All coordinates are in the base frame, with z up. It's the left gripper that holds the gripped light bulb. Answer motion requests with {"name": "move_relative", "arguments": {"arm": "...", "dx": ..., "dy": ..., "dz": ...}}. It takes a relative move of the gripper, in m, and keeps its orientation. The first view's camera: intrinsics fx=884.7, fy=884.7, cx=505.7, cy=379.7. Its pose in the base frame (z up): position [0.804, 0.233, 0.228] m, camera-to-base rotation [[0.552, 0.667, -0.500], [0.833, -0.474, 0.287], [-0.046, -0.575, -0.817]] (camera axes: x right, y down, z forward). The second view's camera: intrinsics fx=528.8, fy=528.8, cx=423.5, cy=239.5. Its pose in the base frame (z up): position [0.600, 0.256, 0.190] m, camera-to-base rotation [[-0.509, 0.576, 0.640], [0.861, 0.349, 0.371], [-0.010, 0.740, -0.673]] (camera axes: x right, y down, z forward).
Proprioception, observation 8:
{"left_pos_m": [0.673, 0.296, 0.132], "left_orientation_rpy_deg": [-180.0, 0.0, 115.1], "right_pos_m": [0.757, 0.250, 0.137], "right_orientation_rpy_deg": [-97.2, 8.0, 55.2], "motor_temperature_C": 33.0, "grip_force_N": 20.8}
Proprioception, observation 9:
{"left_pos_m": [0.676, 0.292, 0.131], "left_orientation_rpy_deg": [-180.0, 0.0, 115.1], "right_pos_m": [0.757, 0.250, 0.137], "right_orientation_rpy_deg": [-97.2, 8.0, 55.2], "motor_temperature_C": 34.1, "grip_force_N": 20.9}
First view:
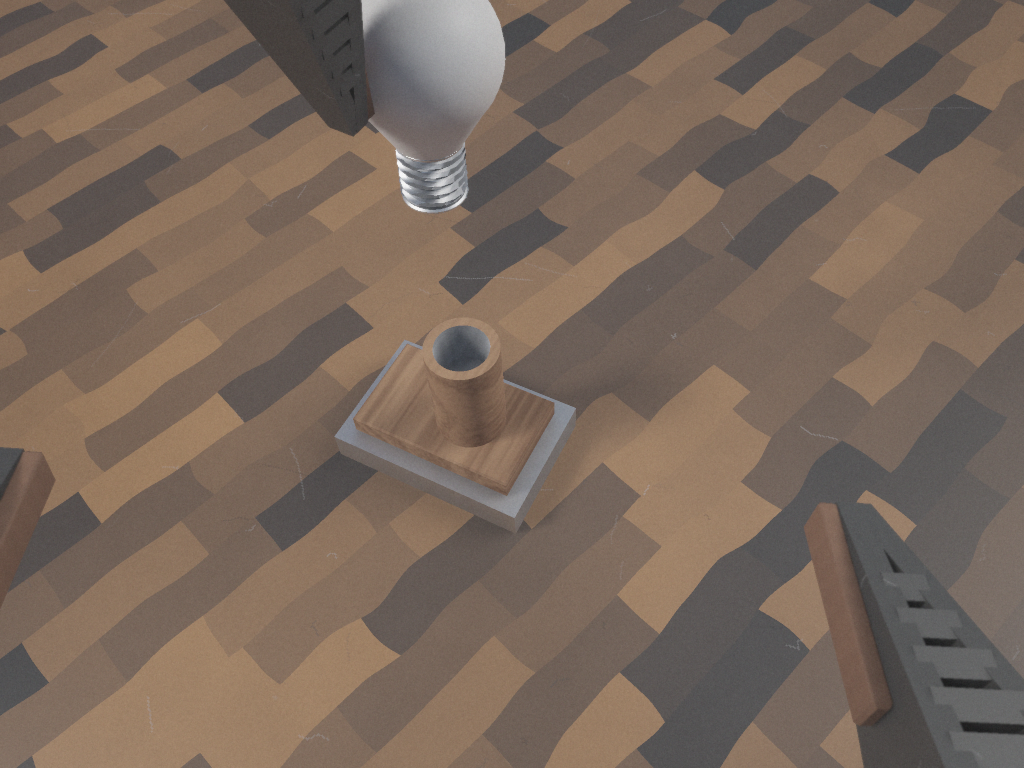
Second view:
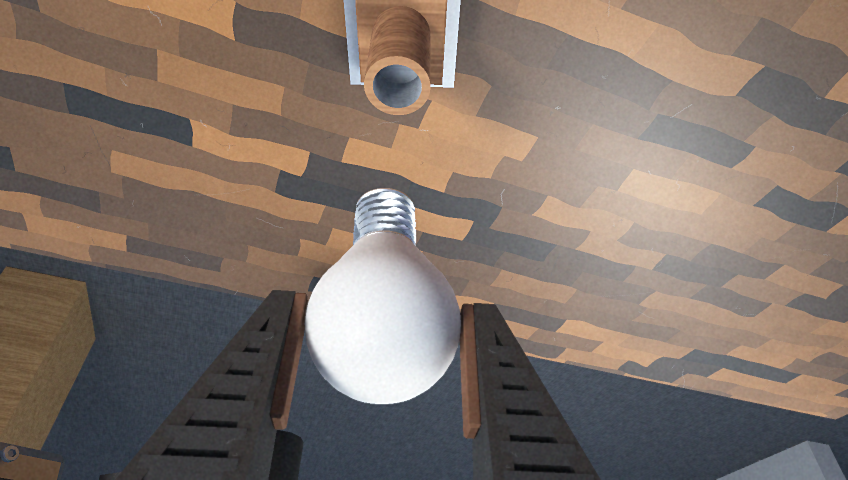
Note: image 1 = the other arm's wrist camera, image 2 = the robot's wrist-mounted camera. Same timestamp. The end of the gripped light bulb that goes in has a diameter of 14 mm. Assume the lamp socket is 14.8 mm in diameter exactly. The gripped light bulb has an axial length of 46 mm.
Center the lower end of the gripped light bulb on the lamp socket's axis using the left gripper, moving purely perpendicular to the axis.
{"name": "move_relative", "arguments": {"arm": "left", "dx": 0.000, "dy": 0.001, "dz": 0.000}}
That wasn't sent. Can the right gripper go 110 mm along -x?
{"name": "move_relative", "arguments": {"arm": "right", "dx": -0.110, "dy": 0.000, "dz": 0.000}}
